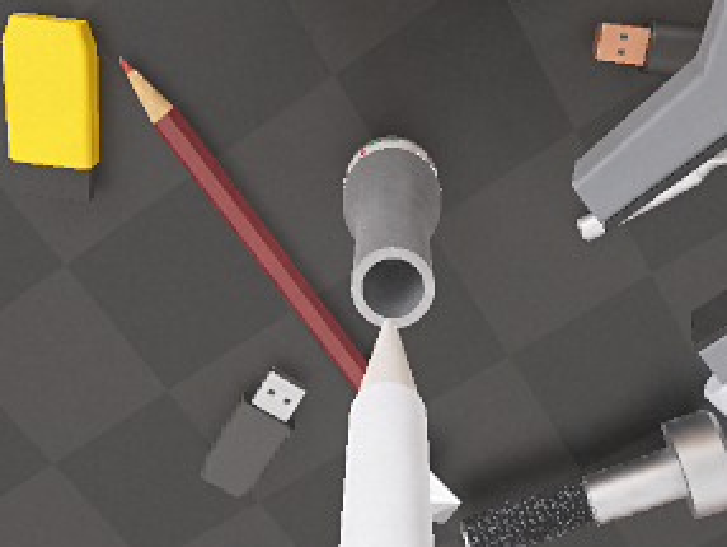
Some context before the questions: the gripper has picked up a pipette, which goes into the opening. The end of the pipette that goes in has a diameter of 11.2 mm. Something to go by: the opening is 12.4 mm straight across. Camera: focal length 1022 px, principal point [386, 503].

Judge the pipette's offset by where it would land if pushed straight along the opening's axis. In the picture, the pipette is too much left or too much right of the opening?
Too much left
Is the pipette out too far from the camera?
Yes
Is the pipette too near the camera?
No
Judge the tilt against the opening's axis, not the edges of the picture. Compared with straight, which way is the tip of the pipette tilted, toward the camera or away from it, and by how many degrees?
Toward the camera, 3°
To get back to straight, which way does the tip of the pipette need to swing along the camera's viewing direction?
Away from the camera
